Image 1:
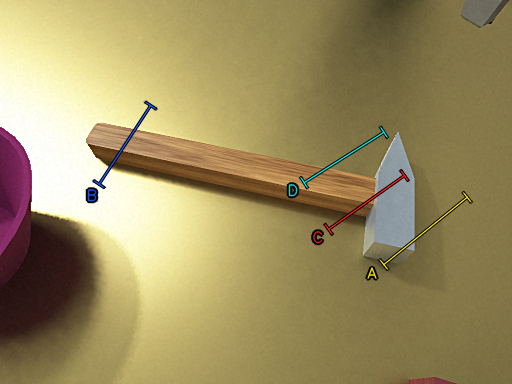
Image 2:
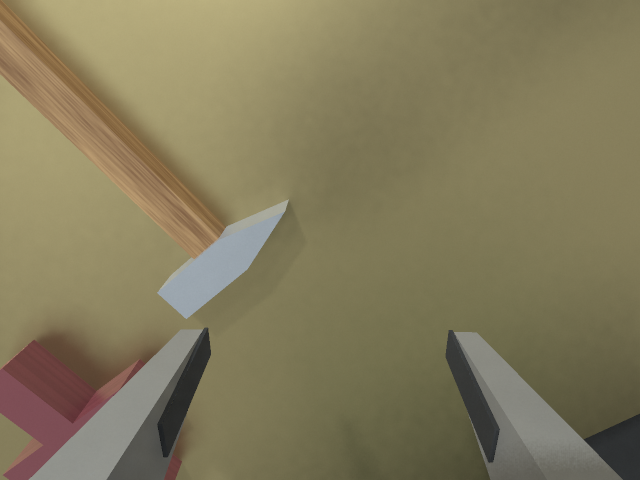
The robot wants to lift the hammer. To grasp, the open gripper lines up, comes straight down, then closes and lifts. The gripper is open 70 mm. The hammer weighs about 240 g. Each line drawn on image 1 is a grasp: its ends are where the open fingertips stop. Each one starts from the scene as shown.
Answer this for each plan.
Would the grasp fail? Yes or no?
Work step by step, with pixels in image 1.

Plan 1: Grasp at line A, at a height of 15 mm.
Open fingertips: [383, 264] and [467, 197]
Way in: clear.
The fingers overlap it by 5 mm from their tips.
They meet a corner or a slope.
That's too steep for friction to hold.
Answer: Yes

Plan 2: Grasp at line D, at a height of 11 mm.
Open fingertips: [304, 182] and [383, 132]
Way in: a finger hits the hammer at [298, 174].
Answer: Yes
